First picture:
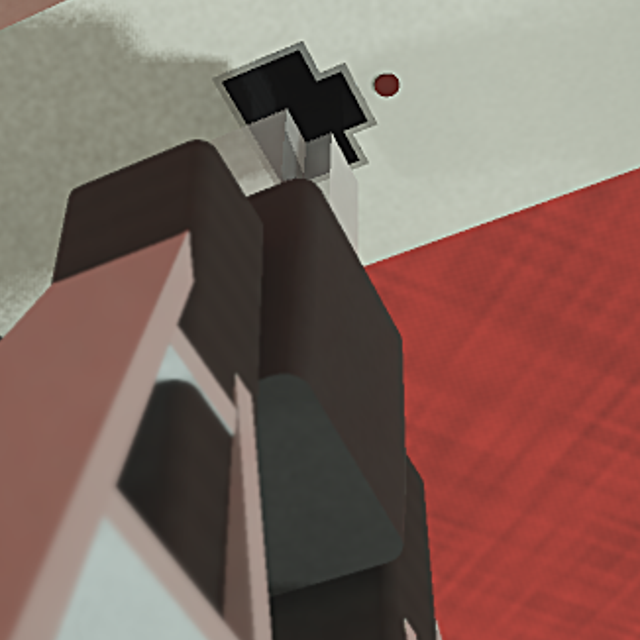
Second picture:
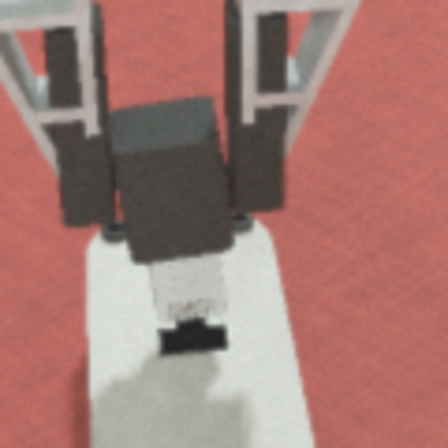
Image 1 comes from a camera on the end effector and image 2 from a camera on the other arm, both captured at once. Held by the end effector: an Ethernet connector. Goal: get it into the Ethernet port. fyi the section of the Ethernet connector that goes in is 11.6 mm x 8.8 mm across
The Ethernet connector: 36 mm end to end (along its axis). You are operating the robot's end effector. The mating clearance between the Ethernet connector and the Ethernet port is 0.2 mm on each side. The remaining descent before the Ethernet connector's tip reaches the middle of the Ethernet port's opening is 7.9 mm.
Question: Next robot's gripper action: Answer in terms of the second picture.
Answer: Tilt the Ethernet connector's tail end 5 deg to the right, pivoting on its tip. Move the Ethernet connector 0.8 mm further from the camera. Then slide it straight in.

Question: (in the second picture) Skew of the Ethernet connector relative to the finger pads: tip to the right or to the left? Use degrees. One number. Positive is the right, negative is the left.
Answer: 5
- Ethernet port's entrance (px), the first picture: (291, 121)
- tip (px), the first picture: (281, 181)
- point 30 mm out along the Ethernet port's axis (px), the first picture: (289, 370)
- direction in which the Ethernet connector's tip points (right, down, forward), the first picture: [0.08, -0.58, 0.81]
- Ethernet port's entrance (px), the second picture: (193, 339)
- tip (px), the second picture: (191, 306)
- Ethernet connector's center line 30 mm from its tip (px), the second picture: (168, 155)
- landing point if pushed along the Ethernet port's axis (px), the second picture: (193, 342)
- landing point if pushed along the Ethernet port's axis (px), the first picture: (282, 125)
